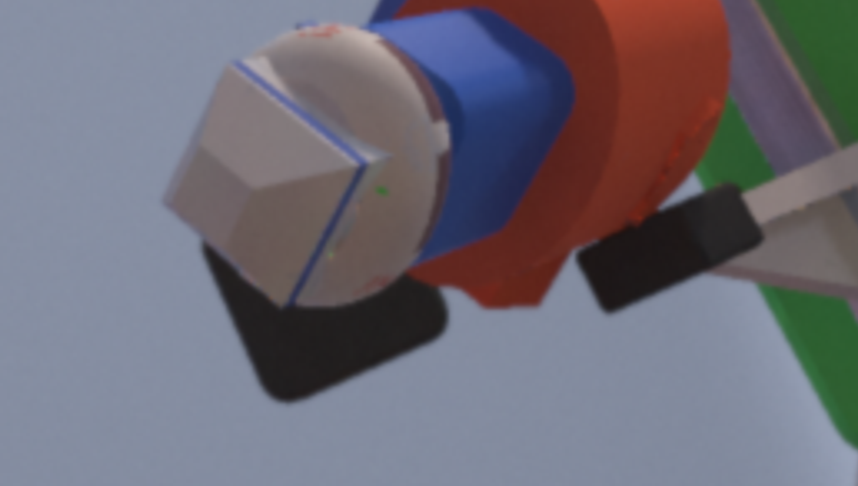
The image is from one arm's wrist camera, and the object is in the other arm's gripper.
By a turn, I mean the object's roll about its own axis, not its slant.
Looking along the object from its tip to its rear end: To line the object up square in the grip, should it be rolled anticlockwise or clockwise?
Clockwise

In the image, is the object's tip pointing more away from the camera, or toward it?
Toward
